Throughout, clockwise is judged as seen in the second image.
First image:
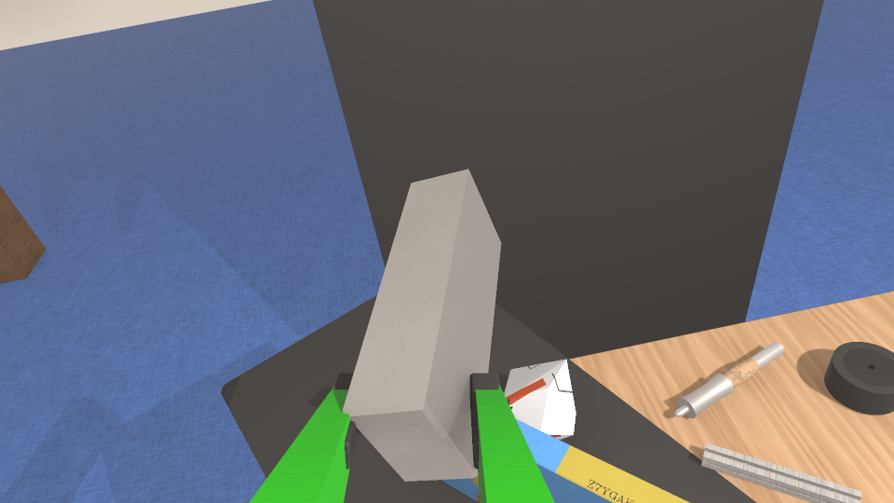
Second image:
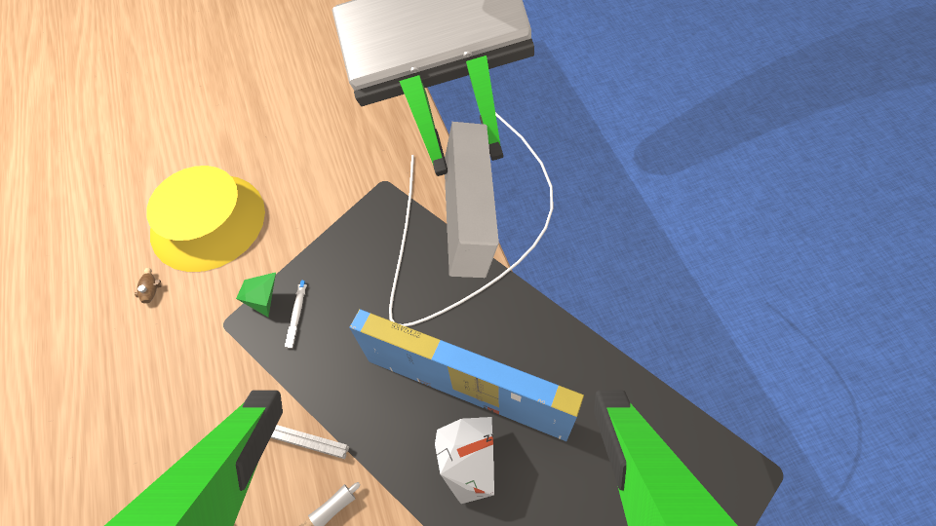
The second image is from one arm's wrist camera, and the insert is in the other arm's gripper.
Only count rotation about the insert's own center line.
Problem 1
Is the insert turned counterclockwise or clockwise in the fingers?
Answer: Clockwise
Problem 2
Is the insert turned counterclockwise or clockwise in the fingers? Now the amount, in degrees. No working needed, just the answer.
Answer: 22° clockwise
